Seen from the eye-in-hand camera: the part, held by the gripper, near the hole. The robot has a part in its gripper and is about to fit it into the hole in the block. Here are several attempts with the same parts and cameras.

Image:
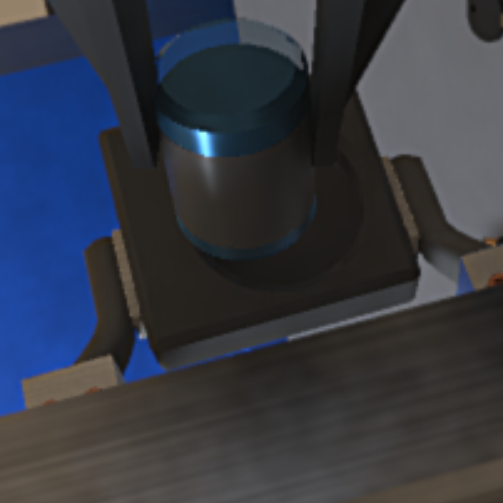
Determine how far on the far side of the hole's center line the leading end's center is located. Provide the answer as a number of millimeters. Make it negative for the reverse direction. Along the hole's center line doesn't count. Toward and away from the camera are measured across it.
-5.2
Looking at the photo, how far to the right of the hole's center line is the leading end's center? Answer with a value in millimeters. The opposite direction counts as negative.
-6.2
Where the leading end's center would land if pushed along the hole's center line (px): [249, 228]

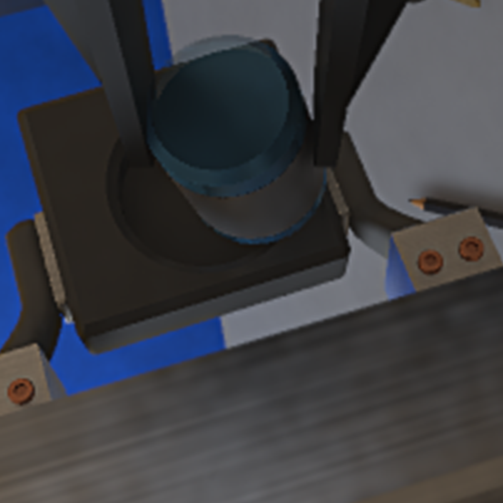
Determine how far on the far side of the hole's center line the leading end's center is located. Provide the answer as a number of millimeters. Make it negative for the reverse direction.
-2.0
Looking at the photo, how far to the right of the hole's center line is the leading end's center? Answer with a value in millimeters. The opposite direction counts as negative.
10.6
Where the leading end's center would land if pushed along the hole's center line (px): [259, 184]

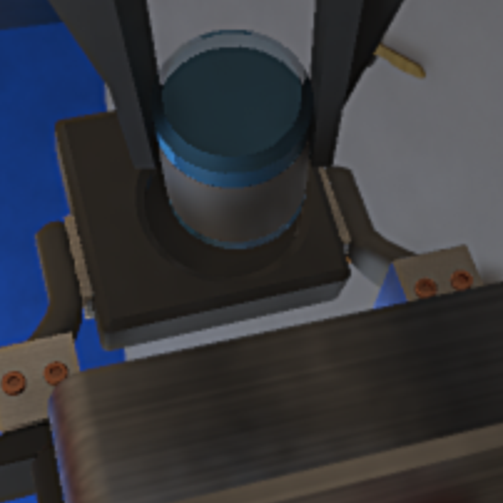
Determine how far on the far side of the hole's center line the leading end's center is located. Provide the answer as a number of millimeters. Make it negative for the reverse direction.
-8.2
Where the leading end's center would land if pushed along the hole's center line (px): [224, 234]

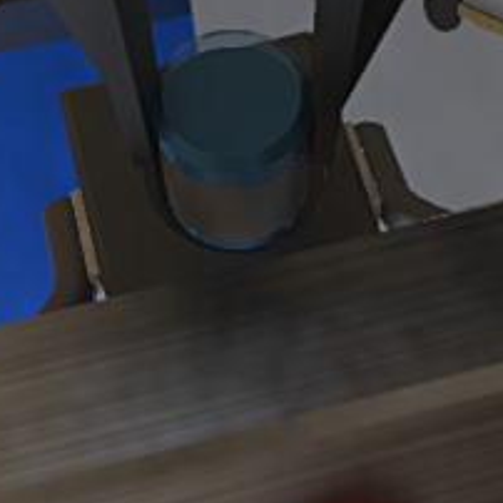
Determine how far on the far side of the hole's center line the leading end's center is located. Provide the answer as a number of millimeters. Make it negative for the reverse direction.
-7.2
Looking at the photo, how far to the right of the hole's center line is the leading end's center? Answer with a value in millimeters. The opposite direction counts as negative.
-0.8
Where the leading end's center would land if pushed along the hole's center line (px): [237, 196]

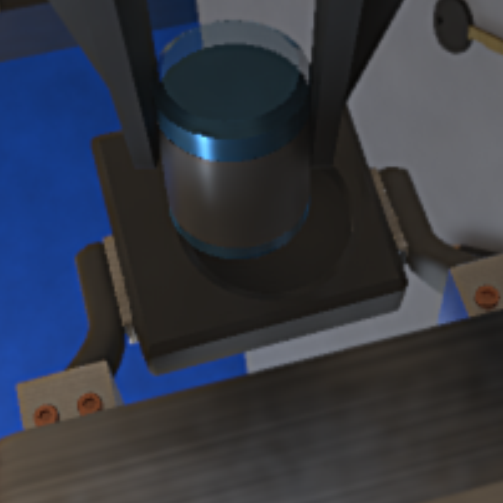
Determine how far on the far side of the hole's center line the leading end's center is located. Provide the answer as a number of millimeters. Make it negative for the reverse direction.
-4.7
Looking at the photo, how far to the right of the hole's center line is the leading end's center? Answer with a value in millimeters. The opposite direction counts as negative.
-5.7
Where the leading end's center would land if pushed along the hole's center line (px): [241, 232]

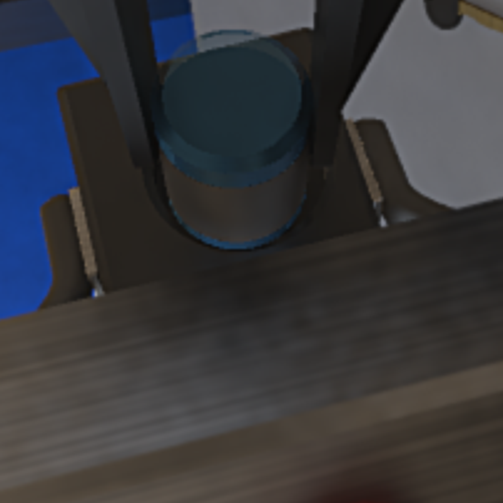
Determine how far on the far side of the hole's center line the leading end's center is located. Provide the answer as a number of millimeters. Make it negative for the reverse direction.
-6.8
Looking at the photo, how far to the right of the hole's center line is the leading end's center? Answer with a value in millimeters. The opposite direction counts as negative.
-0.8
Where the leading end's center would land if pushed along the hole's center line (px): [237, 191]
